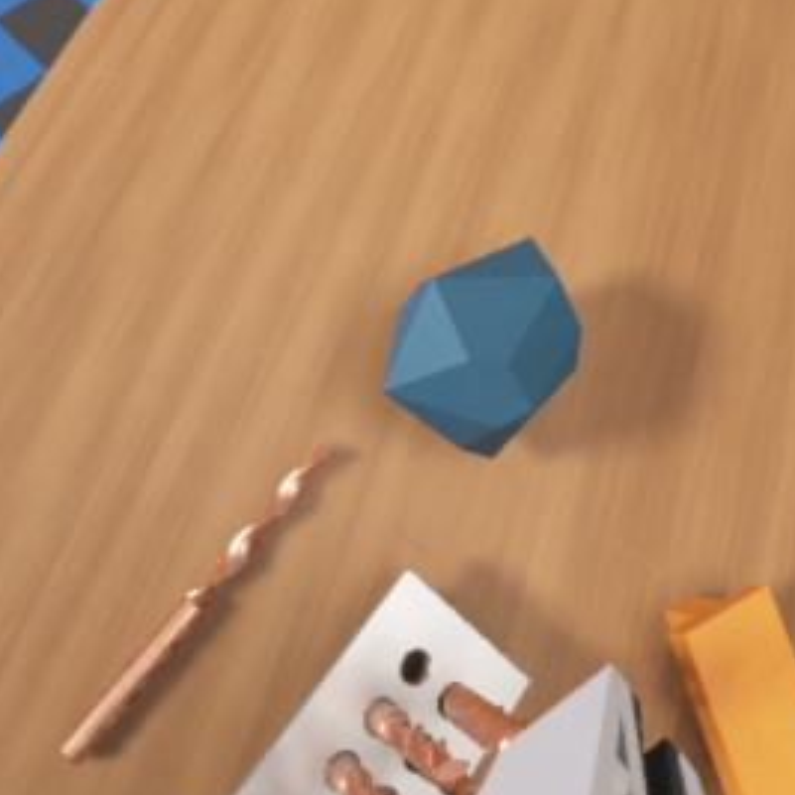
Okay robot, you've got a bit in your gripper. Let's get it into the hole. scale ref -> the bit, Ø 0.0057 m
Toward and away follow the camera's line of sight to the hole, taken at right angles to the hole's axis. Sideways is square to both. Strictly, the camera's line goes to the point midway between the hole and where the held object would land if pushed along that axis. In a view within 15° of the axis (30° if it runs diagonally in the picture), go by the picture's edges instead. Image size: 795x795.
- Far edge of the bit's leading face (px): (469, 709)
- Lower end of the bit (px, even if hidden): (458, 703)
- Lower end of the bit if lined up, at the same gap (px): (464, 688)

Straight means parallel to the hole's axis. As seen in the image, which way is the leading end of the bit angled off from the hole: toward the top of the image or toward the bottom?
top
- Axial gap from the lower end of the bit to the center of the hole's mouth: 33.8 mm
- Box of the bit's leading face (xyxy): [445, 688, 471, 719]
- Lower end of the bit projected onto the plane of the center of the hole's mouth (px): (410, 679)
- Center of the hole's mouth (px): (416, 667)
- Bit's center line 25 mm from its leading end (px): (507, 740)

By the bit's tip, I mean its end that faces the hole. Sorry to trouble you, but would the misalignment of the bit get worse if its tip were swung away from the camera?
No

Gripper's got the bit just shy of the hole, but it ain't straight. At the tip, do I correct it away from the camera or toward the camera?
Away
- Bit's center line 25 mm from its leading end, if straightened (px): (506, 727)
